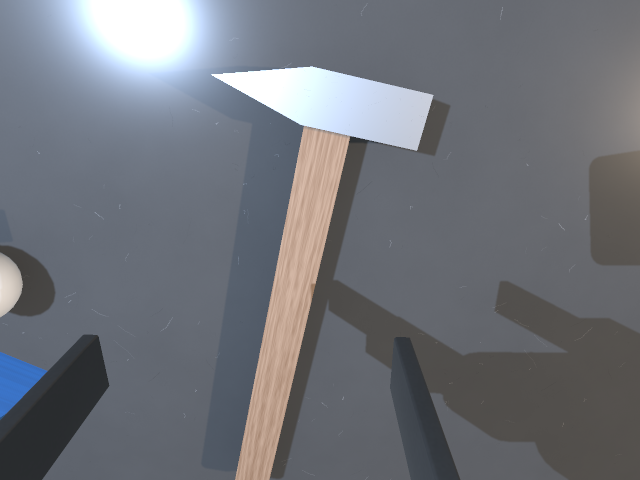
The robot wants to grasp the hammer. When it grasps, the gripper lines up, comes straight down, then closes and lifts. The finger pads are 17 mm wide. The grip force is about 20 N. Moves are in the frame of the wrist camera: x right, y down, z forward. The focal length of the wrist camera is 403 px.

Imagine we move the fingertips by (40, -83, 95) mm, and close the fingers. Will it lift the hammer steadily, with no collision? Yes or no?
Yes

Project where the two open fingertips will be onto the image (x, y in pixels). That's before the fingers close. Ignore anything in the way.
(284, 140) and (437, 141)
